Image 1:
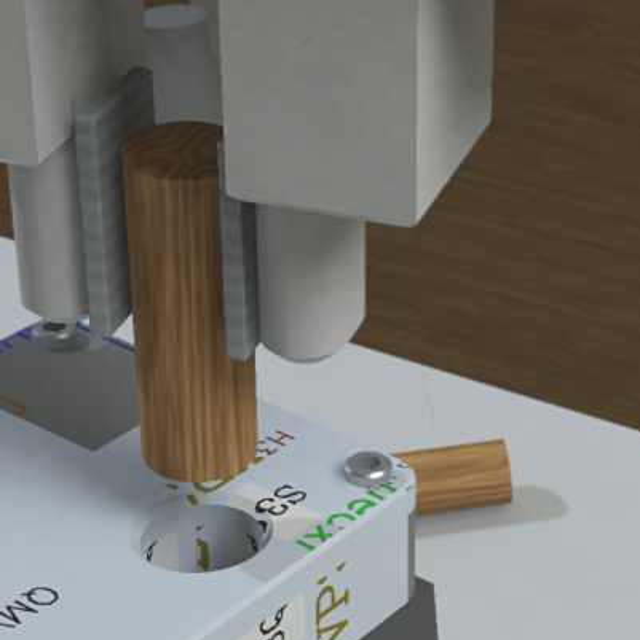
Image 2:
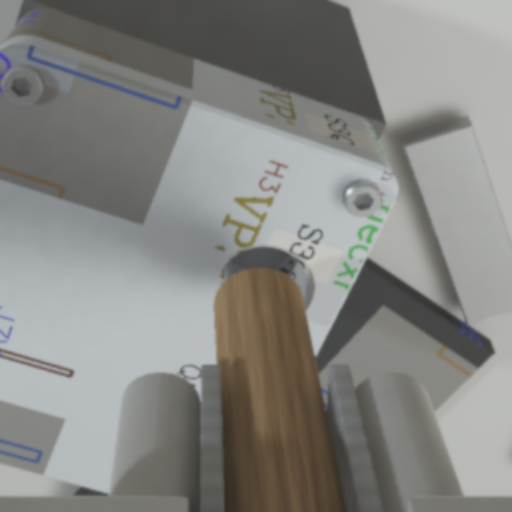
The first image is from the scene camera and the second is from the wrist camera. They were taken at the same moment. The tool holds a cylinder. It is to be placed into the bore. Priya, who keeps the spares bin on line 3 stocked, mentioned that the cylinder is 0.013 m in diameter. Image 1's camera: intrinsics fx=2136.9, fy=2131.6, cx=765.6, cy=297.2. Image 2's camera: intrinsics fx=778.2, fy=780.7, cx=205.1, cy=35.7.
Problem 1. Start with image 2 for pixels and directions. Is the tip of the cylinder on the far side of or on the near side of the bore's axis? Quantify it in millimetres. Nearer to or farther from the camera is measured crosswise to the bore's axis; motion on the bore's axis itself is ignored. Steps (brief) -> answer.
Image 2: leading end at [258, 304], bore at [263, 288]
Image 1: leading end at [200, 448], bore at [201, 530]
Let g be the gap along the axis, d the offset away from image 2's camera, and s the offset to the right in image 2
s ≈ -1.0 mm
In image 2 it looks 2.1 mm out along the axis: 0.61 g + 0.8 d + 0.01 s = 2.1
In image 1 it looks 9.5 mm out along the axis: 0.81 g - 0.55 d - 0.18 s = 9.5
Solving: g = 8.8 mm, d = -4.0 mm
Answer: 4.0 mm to the near side
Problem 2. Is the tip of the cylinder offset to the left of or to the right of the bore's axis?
Left
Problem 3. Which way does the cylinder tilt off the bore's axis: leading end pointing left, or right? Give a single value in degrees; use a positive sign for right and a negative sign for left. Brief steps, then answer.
Leading end at [258, 304]
30 mm back along its center line: [282, 496]
If it were straight, that would be at [276, 486]
The difference has a component of 5.1 px right
At about 9.25 px/mm, that's 5.1 / 9.25 = 0.6 mm
Its tail end leans asin(0.6 / 30) = 1° that way, so its leading end points left
Answer: -1
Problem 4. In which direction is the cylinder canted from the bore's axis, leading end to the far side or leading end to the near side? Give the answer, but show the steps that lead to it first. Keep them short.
If it were straight, the cylinder would be seen about 38° from end-on
It's seen about 41° from end-on
Its tail end leans 41 - 38 = 3° to the far side, so its leading end points to the near side
Answer: Near side
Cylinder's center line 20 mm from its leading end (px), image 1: [192, 302]
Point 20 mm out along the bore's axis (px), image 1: [193, 383]
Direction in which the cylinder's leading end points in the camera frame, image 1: [-0.10, 0.84, 0.53]
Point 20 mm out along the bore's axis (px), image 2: [274, 384]
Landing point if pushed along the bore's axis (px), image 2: [254, 267]
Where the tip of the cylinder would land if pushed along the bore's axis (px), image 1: [203, 510]
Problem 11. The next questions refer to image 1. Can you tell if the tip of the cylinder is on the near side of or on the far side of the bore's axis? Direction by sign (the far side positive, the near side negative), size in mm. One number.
4.1
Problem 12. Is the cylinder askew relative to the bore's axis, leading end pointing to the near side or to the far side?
Far side
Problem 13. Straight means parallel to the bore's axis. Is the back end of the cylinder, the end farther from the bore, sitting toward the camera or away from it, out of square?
Toward the camera
